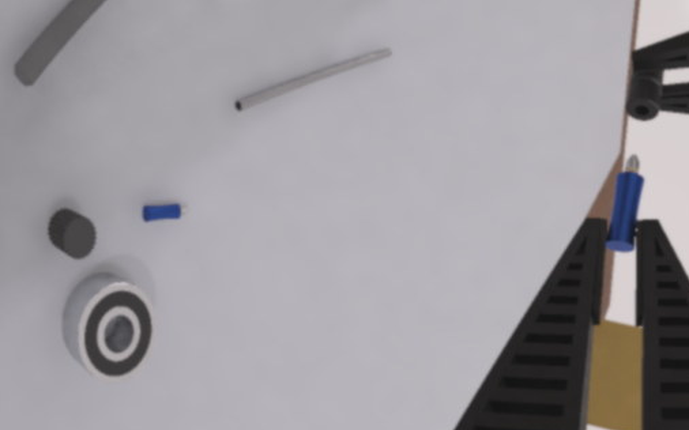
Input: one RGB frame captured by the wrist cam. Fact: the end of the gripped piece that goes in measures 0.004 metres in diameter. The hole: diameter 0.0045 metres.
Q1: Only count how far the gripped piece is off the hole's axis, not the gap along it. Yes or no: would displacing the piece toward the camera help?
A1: No
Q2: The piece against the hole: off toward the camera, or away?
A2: toward the camera
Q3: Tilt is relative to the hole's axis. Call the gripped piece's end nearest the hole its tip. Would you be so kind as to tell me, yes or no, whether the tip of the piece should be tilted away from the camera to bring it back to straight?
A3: Yes
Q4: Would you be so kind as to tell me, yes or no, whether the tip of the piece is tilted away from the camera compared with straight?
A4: No
